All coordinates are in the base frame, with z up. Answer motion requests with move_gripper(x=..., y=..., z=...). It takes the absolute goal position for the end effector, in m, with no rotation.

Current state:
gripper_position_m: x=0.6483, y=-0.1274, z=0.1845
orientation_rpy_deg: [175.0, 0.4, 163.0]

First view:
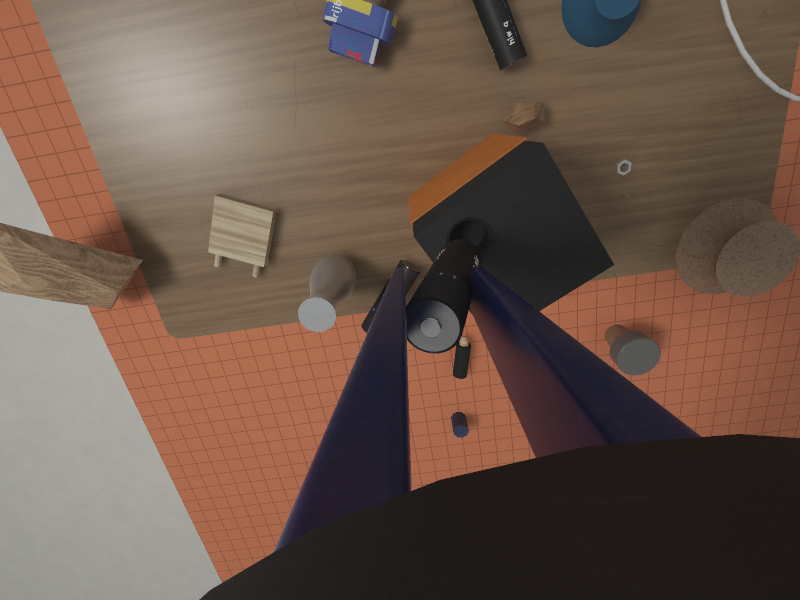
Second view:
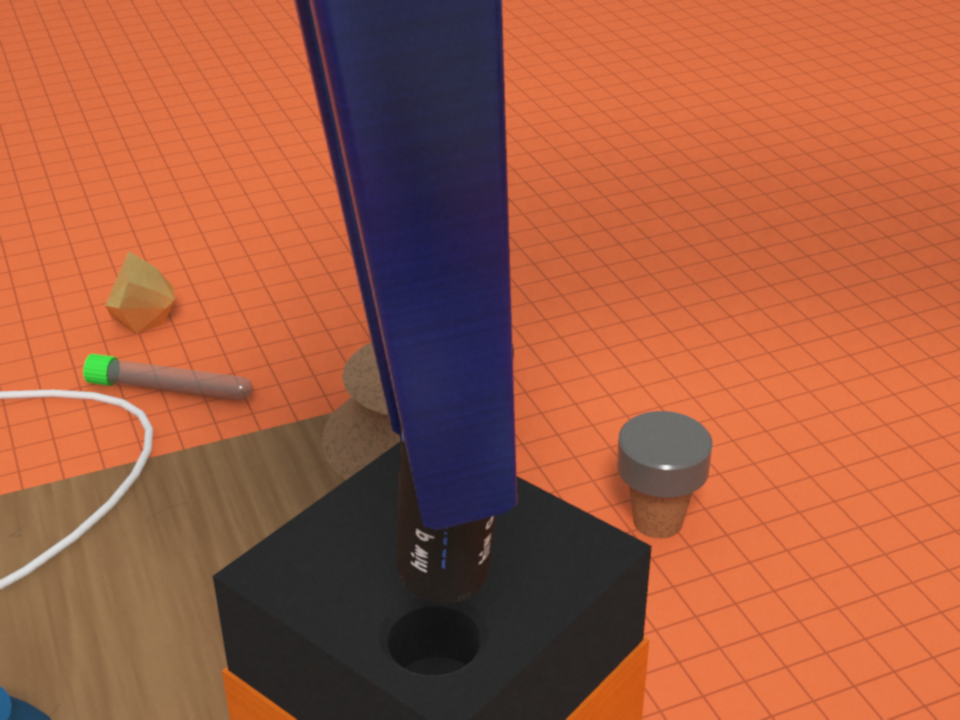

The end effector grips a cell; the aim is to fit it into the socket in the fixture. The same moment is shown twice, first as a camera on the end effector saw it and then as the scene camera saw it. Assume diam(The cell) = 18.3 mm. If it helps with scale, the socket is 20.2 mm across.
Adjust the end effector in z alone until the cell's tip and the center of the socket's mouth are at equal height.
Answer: move_gripper(x=0.6483, y=-0.1274, z=0.1563)
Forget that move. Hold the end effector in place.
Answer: move_gripper(x=0.6483, y=-0.1274, z=0.1845)
